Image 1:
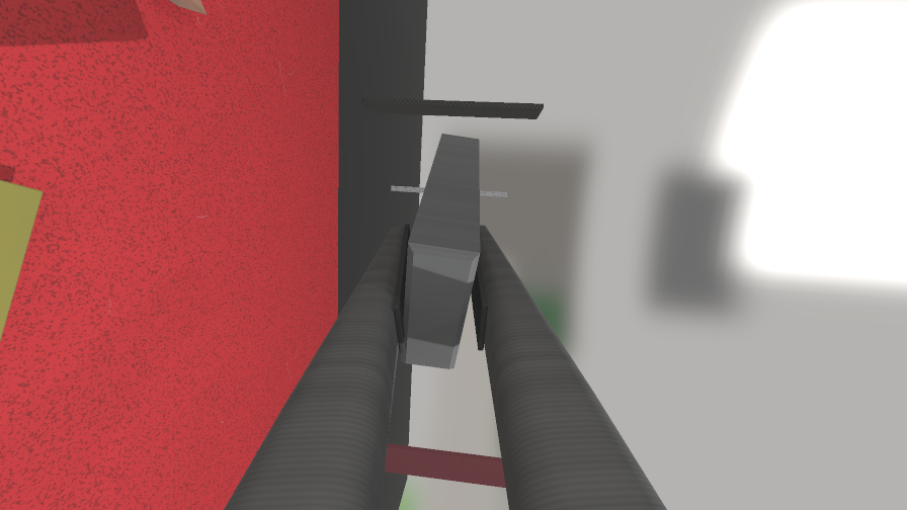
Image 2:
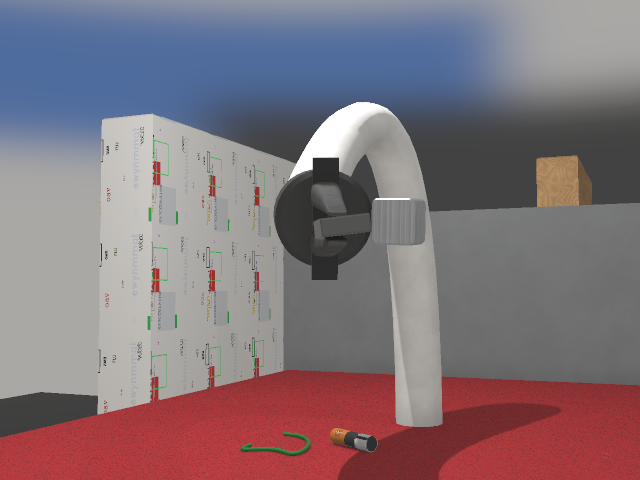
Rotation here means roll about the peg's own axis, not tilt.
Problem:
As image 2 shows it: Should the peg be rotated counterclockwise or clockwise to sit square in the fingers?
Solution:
clockwise

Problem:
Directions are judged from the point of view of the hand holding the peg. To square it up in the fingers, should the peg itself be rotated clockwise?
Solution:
no

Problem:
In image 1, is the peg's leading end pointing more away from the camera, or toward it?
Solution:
away

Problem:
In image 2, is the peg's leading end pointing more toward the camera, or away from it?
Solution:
toward

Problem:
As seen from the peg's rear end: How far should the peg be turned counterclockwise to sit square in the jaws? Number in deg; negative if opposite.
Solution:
7
